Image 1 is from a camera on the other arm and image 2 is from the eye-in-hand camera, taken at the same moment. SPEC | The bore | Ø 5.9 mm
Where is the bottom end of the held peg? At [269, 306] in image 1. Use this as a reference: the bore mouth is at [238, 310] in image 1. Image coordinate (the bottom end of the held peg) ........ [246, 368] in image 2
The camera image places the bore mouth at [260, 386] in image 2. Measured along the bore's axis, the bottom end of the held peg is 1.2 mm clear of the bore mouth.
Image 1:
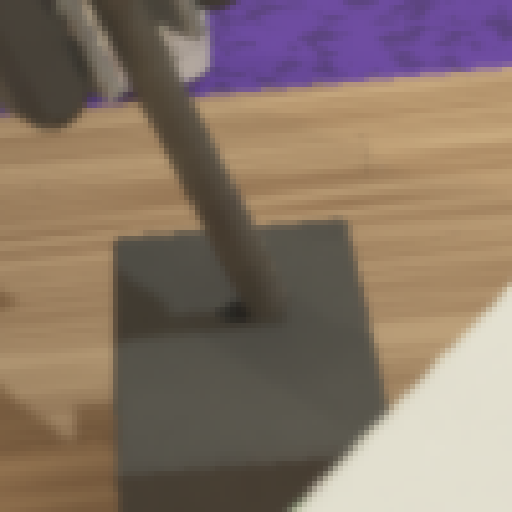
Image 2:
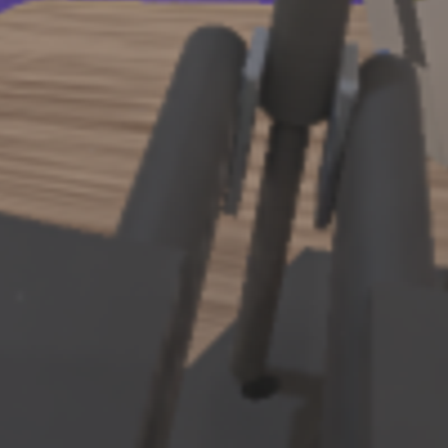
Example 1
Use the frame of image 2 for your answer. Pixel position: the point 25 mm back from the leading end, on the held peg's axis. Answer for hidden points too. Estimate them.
[270, 241]
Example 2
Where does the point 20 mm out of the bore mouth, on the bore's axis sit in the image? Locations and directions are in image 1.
[226, 153]
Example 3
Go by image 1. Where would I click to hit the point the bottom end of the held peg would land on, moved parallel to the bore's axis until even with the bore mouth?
[269, 315]
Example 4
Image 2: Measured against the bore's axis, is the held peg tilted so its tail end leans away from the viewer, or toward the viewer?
Toward
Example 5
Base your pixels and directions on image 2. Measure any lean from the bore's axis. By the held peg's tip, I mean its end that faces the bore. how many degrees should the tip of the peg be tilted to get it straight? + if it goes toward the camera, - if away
+8°
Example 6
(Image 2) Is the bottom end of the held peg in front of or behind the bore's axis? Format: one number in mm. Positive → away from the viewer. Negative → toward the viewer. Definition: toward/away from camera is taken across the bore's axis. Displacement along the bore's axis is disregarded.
4.0
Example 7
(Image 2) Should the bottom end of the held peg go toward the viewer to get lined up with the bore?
Yes
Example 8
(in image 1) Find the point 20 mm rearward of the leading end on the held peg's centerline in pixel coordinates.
[202, 173]
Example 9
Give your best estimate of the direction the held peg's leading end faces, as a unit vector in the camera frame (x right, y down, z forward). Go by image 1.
[0.38, 0.71, 0.59]
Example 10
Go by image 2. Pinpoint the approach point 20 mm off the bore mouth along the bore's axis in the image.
[227, 284]
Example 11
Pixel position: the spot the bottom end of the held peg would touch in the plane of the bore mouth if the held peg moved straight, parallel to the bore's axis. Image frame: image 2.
[248, 373]
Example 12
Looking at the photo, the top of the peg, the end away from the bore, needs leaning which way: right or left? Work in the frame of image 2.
left
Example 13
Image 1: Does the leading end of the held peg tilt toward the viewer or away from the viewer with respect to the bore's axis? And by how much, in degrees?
10 degrees away
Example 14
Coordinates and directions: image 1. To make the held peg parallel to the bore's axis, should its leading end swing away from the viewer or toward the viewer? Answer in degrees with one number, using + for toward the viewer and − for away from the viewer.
10
